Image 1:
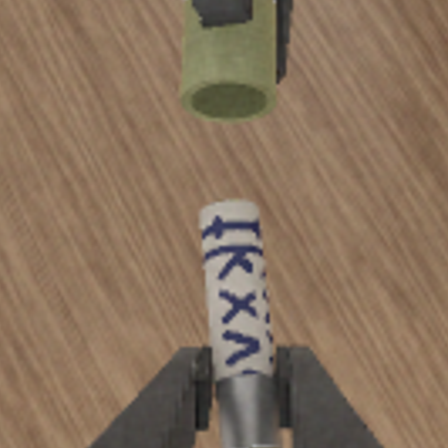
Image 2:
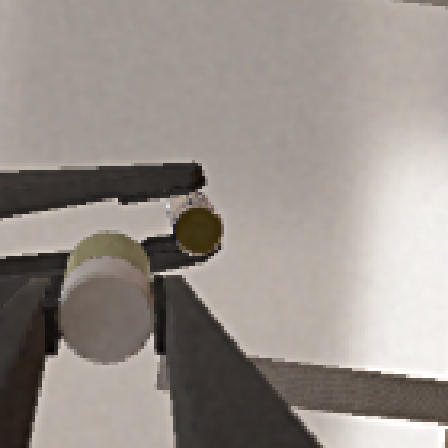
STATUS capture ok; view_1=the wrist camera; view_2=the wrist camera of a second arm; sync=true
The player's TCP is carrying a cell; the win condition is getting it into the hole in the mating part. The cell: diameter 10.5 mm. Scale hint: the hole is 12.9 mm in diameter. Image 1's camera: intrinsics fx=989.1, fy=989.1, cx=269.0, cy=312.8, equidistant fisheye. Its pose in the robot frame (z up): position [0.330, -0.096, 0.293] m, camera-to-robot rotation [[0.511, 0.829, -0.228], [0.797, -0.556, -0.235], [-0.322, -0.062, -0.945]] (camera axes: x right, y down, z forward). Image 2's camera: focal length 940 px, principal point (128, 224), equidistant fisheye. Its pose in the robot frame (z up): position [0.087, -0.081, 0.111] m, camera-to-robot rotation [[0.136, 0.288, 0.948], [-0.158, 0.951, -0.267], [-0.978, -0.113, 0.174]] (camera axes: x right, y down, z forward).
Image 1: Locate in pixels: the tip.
(229, 210)

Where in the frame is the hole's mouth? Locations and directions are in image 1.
(228, 101)

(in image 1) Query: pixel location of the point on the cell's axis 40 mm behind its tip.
(250, 430)

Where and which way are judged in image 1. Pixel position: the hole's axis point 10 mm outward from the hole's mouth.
(228, 155)

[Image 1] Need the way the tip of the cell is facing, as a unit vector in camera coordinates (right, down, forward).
[-0.10, -0.95, 0.28]

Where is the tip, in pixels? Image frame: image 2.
(198, 230)

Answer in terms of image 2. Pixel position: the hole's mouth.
(108, 271)

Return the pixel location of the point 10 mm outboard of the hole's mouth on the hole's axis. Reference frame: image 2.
(109, 258)

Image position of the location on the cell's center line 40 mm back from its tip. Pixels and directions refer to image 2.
(188, 209)

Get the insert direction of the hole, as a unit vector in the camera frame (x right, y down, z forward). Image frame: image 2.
[0.00, 0.21, -0.98]

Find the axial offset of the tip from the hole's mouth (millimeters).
12 mm

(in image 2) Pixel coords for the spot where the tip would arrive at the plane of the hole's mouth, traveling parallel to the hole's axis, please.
(203, 244)

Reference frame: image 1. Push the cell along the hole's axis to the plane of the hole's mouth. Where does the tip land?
(229, 150)

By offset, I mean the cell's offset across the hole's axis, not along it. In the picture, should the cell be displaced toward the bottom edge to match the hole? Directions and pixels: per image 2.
Yes

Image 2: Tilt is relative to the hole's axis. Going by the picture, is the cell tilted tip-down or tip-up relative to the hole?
tip-up

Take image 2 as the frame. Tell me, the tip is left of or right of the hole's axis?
right

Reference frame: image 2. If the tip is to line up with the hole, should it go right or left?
left

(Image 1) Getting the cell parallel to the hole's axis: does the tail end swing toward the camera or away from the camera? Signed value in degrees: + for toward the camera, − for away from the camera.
-1

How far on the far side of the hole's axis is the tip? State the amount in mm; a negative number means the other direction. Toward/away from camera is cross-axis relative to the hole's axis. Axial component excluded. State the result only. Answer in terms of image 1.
19
